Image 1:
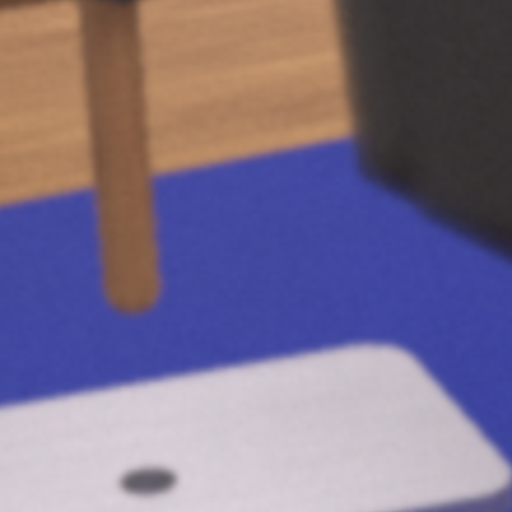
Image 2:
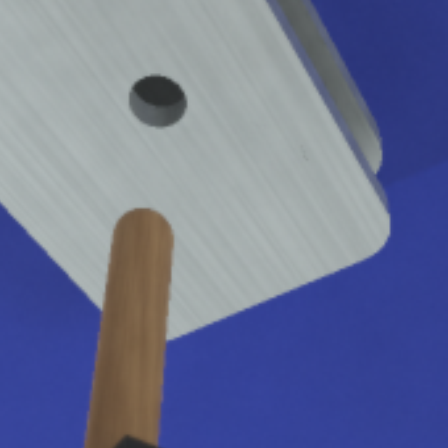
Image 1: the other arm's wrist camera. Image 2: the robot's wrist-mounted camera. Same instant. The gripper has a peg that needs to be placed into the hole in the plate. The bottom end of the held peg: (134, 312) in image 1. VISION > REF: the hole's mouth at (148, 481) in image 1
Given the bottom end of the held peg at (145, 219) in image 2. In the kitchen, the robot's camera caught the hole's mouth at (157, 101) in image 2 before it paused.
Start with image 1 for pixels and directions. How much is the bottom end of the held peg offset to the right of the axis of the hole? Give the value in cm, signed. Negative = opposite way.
0.00
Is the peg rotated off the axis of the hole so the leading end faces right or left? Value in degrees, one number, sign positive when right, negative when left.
0.0
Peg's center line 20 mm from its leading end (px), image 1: (122, 173)
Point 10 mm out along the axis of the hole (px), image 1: (142, 418)
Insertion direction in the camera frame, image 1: [0.11, 0.88, 0.46]
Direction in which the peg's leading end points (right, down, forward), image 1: [0.11, 0.88, 0.46]
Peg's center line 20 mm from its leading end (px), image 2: (133, 331)
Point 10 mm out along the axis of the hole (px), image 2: (153, 143)
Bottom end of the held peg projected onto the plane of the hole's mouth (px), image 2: (157, 101)
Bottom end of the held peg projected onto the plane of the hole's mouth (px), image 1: (148, 481)
